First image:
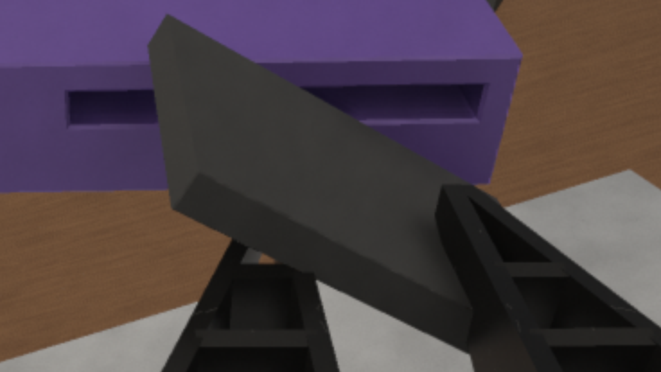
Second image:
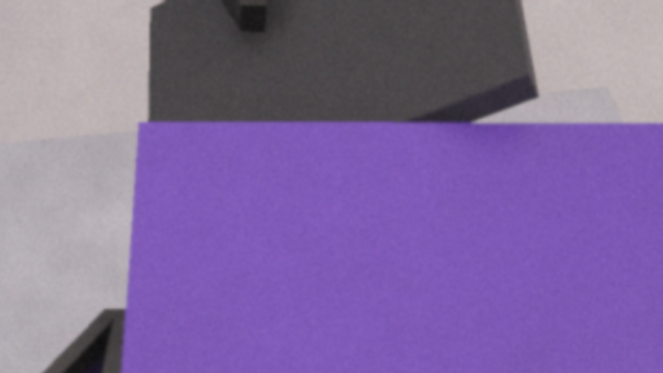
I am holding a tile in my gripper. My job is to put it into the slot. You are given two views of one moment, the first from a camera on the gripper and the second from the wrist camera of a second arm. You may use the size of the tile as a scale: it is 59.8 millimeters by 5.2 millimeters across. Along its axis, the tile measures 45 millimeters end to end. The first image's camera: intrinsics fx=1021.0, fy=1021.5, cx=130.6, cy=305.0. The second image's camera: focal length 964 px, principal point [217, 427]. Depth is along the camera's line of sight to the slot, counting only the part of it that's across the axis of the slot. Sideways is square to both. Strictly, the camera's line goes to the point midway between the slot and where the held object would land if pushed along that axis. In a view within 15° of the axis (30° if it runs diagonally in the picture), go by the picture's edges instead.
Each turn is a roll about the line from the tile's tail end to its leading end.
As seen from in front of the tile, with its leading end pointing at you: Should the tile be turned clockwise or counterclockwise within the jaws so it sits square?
clockwise

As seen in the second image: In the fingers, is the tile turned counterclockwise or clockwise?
counterclockwise
